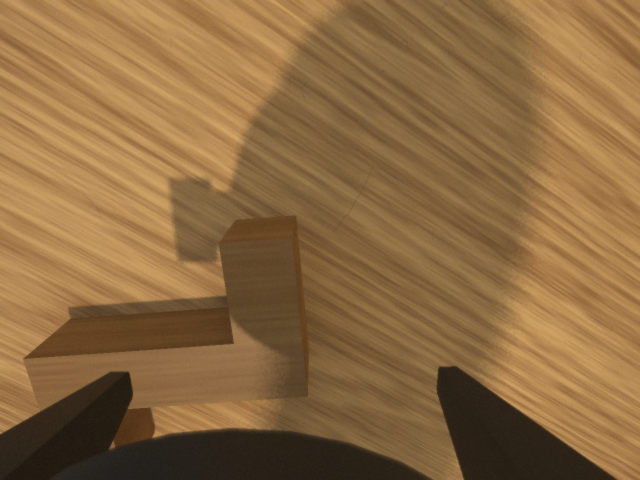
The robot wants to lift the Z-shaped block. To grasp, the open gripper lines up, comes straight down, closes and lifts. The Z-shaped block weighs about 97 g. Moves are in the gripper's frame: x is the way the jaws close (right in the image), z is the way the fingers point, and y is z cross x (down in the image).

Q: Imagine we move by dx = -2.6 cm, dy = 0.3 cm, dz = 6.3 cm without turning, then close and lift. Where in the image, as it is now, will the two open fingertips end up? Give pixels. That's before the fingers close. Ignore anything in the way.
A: [133, 297] and [334, 294]

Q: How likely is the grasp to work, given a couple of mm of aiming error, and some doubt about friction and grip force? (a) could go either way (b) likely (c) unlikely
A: b

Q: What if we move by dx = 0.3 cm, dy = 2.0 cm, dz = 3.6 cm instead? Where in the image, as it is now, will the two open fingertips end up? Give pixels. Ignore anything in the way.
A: [187, 369] and [415, 366]

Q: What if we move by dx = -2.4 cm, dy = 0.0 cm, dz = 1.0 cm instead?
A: [64, 364] and [347, 359]

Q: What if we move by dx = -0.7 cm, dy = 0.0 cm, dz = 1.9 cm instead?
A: [134, 347] and [400, 343]

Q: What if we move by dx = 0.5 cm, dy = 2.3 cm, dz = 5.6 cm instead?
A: [207, 347] and [409, 343]

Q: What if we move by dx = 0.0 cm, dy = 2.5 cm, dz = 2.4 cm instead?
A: [170, 400] and [413, 396]
